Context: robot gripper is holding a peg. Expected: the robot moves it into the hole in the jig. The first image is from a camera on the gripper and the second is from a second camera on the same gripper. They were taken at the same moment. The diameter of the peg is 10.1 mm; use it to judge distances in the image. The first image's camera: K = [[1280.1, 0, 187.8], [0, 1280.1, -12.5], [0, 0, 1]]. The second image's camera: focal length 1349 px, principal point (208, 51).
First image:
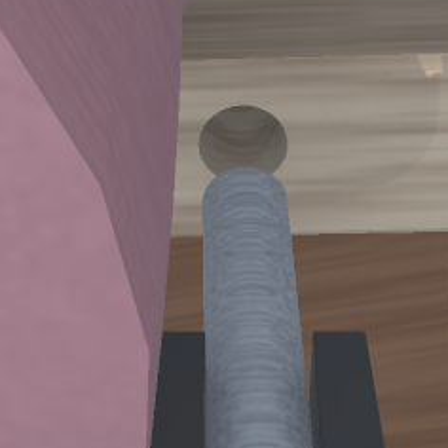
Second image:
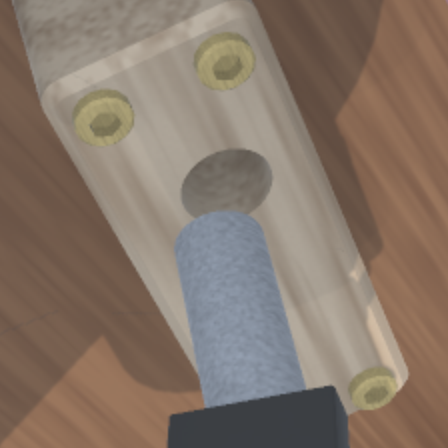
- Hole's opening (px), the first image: (243, 144)
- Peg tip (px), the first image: (244, 201)
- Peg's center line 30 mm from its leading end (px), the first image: (255, 393)
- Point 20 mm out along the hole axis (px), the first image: (247, 235)
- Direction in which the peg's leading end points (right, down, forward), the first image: [0.00, -0.48, 0.88]
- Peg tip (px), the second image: (219, 243)
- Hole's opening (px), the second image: (227, 186)
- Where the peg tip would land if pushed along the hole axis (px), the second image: (201, 198)
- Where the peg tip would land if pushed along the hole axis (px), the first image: (243, 168)
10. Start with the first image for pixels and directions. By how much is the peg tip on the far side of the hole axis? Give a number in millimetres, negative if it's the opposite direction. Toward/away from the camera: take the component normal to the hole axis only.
3.3
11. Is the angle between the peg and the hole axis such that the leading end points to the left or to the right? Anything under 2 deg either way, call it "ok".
ok
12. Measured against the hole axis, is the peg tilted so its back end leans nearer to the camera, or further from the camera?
Further
